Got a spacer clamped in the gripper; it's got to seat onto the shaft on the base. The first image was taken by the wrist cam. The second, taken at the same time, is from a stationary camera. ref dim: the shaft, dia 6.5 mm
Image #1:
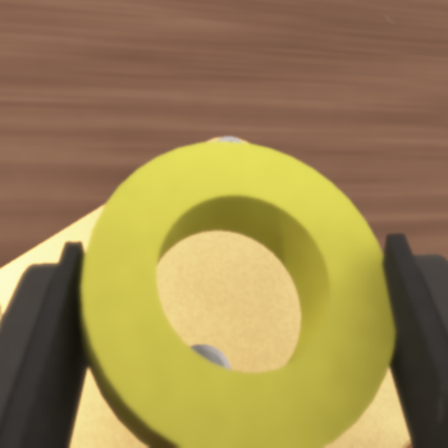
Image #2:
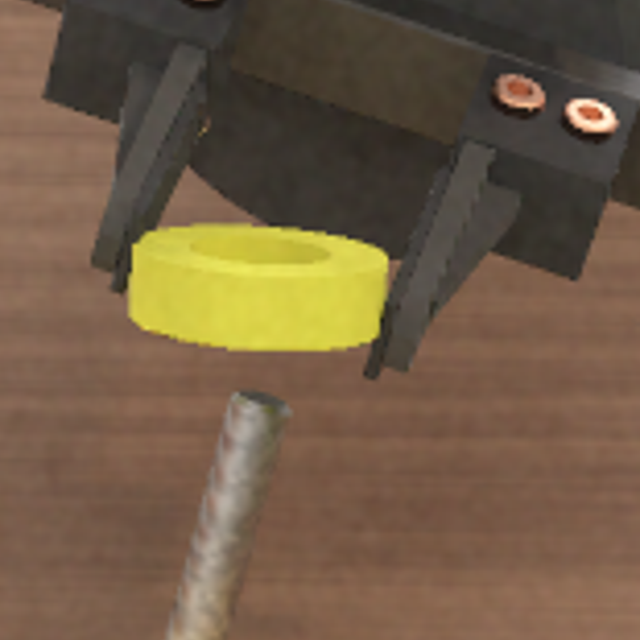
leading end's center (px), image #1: (225, 304)
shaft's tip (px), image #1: (200, 376)
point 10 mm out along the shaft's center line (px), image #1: (198, 349)
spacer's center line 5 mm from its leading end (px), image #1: (237, 286)
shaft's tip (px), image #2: (262, 398)
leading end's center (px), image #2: (256, 324)
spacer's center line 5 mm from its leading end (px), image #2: (259, 275)
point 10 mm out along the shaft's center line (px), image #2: (287, 307)
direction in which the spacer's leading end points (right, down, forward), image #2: [-0.07, 0.96, 0.28]
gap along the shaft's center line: 8 mm
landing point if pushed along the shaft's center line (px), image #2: (235, 401)
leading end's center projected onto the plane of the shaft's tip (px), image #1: (223, 331)
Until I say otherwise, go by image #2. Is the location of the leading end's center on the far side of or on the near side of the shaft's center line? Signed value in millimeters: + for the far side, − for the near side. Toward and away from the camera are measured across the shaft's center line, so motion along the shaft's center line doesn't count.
-4
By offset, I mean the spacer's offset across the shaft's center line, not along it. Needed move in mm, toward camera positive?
-4 mm
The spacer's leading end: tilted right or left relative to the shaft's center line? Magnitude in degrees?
11.5° right
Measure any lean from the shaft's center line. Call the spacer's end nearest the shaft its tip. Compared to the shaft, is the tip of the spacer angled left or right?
Right.
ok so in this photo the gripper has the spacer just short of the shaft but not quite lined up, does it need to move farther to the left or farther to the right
farther to the right
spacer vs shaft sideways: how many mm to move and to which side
3 mm, right
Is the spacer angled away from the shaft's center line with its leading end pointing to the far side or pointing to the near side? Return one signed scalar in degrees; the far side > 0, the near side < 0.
-1.3
